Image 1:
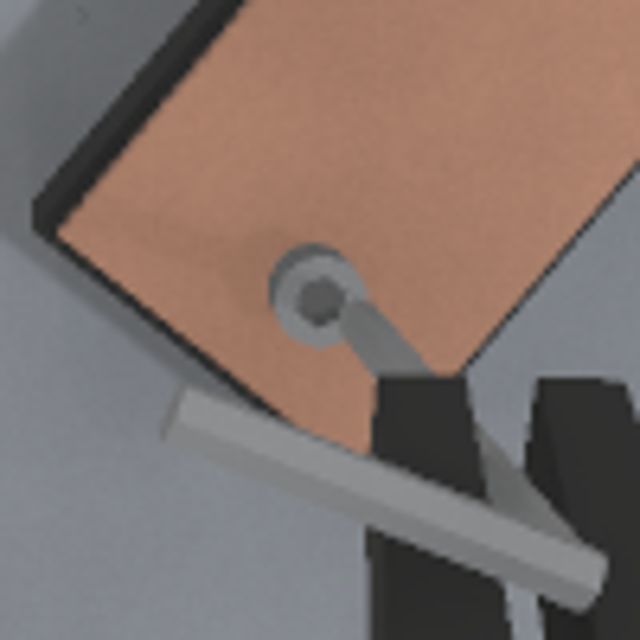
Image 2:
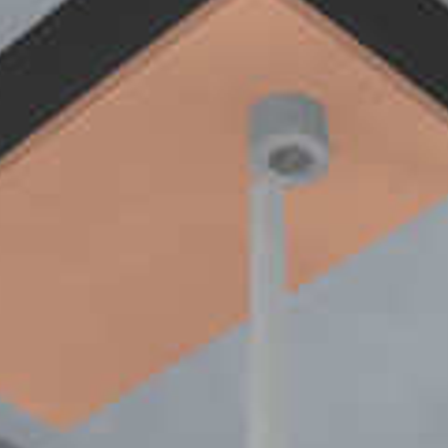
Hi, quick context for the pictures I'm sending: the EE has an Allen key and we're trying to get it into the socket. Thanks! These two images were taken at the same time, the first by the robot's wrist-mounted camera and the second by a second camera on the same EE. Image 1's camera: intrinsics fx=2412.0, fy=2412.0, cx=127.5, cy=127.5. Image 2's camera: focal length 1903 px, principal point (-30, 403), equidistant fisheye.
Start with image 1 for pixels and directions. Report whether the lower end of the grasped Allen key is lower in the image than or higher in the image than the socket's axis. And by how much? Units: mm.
0.5 mm lower
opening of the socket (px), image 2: (289, 160)
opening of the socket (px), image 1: (321, 302)
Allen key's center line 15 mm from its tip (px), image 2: (267, 311)
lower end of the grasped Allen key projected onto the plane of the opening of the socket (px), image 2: (265, 156)
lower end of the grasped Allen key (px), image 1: (357, 318)
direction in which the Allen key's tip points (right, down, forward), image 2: [0.09, -0.82, 0.56]
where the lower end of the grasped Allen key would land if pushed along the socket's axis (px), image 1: (350, 307)
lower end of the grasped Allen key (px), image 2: (266, 189)
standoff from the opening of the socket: 4.4 mm

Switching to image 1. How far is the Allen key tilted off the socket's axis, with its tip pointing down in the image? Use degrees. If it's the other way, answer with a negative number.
1

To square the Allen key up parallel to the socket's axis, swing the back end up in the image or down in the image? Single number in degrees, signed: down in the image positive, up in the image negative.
1

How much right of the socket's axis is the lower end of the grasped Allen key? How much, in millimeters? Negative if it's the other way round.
2.5

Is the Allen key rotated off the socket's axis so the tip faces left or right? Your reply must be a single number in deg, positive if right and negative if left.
-1
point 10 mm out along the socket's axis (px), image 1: (337, 328)

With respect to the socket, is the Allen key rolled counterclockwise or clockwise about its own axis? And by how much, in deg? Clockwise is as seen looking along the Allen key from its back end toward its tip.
Unclear from this view: somewhere between 10° clockwise and 23° counterclockwise. A closer look or another angle would help.
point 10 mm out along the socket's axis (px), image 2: (293, 237)

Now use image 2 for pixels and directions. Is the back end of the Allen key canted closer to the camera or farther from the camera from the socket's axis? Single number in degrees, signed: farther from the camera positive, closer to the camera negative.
1
